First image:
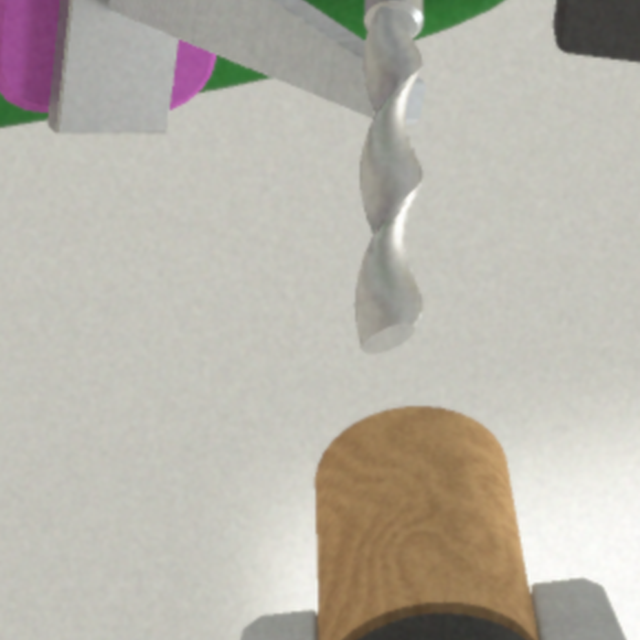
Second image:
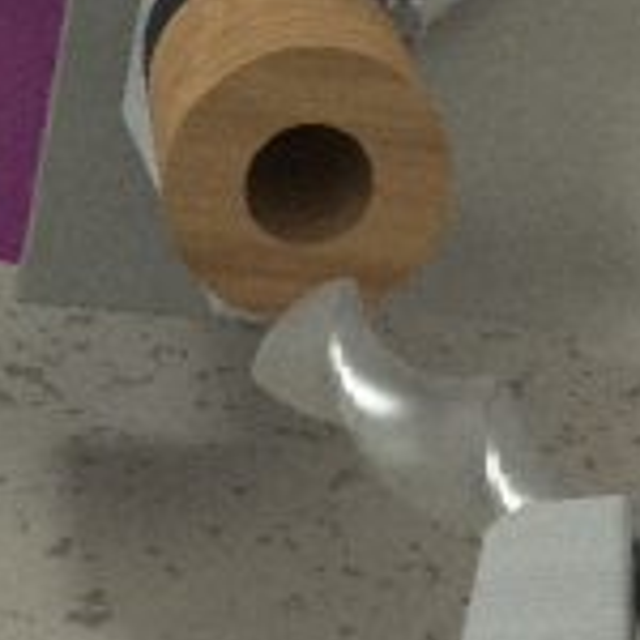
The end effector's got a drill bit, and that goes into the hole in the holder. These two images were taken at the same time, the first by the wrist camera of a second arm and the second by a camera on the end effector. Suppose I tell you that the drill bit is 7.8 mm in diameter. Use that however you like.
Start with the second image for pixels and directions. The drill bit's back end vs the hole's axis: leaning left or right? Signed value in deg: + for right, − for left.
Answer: 16.9
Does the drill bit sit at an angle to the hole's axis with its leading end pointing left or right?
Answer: left
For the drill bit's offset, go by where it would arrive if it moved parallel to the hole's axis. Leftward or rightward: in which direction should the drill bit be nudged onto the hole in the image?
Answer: Rightward
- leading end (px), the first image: x=388, y=339
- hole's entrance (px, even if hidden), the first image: x=412, y=479
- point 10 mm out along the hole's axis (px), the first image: x=405, y=411
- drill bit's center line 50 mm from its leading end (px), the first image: x=393, y=29
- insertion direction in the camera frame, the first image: [0.12, 0.55, -0.83]
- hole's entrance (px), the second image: x=309, y=185
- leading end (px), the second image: x=304, y=331
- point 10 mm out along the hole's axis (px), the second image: x=324, y=233
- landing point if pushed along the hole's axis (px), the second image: x=270, y=196
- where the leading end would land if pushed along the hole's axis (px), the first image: x=402, y=498
